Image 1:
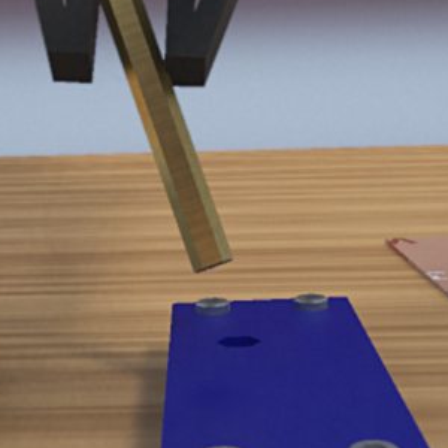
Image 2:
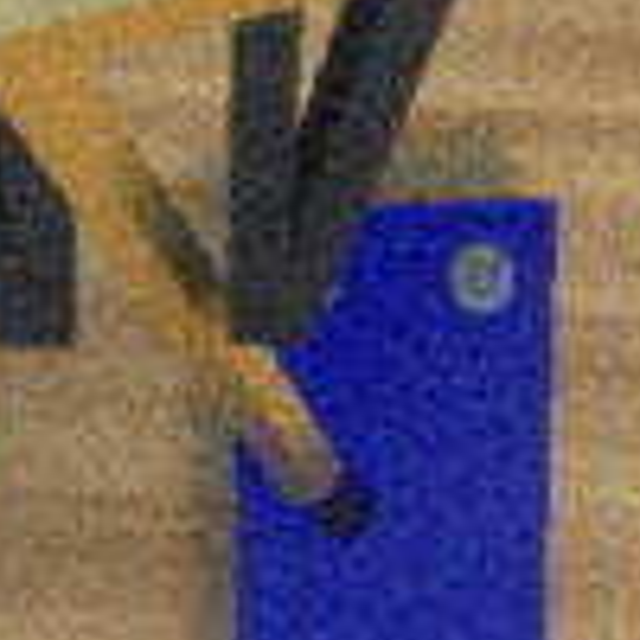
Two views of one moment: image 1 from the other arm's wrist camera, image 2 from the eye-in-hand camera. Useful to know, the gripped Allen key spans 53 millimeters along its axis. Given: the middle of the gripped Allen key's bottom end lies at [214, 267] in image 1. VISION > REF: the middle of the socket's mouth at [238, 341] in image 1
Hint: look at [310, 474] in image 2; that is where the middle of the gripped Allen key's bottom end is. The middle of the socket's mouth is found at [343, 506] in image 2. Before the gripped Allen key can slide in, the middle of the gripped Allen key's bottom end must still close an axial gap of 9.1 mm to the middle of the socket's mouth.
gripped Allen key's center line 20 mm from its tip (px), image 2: [216, 337]
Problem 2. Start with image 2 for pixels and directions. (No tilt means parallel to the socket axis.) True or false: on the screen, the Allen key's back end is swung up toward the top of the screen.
True
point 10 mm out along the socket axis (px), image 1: [236, 260]
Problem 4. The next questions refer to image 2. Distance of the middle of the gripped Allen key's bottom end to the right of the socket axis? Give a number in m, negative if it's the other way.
-0.003
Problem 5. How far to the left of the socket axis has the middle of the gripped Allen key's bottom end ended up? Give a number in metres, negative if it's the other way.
0.003
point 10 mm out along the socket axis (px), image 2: [346, 478]
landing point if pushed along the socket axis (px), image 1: [216, 341]
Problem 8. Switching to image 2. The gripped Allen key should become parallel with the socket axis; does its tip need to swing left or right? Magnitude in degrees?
17 degrees left
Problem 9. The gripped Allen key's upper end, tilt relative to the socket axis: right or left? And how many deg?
17 degrees left
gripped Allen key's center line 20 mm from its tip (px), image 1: [159, 111]
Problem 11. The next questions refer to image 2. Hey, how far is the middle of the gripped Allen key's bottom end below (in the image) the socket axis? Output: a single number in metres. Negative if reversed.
-0.001
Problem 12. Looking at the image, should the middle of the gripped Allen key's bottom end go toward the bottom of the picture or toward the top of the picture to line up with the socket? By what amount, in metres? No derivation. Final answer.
0.001 m down
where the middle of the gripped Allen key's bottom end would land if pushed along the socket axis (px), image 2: [310, 499]
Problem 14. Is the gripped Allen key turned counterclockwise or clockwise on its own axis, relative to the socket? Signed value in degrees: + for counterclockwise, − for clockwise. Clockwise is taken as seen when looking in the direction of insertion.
0
